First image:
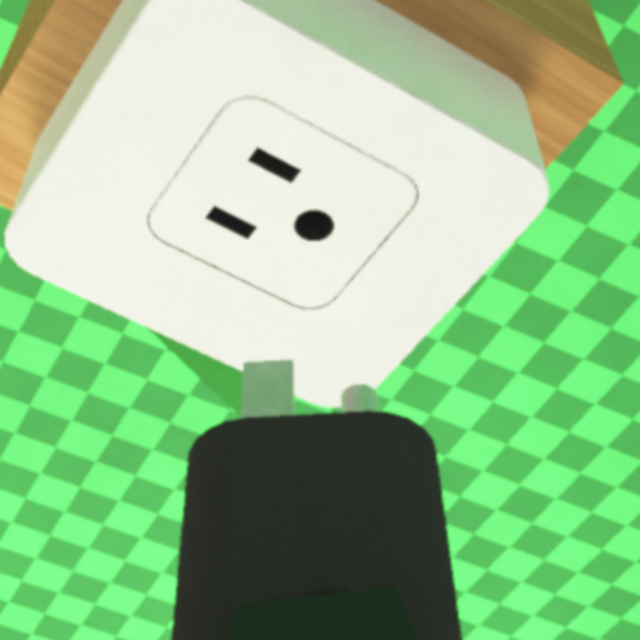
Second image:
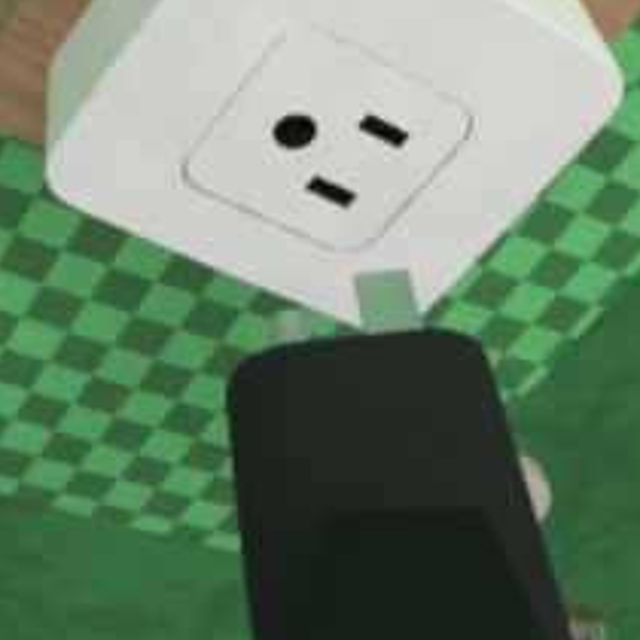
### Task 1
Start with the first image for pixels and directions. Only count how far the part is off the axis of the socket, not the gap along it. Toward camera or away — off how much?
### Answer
2.7 mm away from the camera.
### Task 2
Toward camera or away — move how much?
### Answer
2.7 mm toward the camera.
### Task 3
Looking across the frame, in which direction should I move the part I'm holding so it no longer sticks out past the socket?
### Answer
To the left.
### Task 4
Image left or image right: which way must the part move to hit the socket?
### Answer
Image left
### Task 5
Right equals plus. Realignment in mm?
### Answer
-4.9 mm
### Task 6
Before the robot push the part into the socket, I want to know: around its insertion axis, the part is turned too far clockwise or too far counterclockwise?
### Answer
Too far counterclockwise
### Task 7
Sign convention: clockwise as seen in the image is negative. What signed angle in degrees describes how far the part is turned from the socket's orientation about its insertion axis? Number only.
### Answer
37
